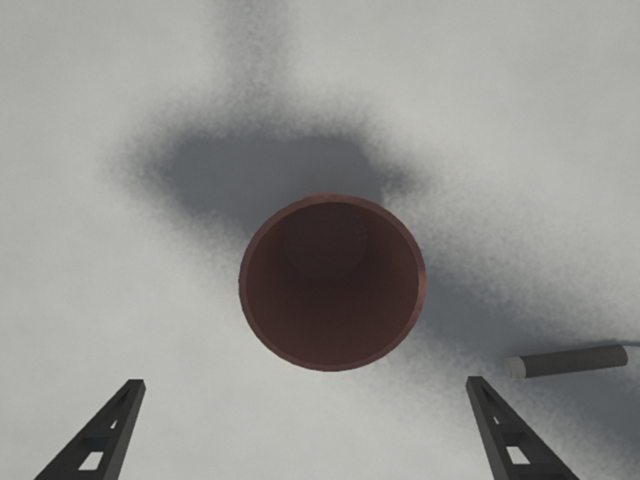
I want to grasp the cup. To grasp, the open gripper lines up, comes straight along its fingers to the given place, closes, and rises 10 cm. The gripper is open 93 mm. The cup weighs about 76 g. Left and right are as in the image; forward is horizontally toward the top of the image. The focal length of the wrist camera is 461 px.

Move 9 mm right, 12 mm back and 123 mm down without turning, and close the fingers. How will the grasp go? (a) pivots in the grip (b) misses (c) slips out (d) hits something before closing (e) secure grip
e

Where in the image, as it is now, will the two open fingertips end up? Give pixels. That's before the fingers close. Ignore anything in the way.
[239, 279] and [407, 278]

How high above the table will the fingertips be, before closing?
51 mm

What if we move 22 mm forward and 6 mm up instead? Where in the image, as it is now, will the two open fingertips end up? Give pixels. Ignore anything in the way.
[129, 321] and [480, 319]

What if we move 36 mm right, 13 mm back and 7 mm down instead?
[274, 407] and [569, 404]

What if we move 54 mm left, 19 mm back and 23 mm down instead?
[13, 397] and [285, 394]

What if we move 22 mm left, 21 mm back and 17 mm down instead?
[100, 412] and [379, 409]

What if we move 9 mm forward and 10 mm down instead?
[153, 339] and [458, 338]

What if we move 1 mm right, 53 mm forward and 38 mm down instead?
[169, 183] and [443, 184]
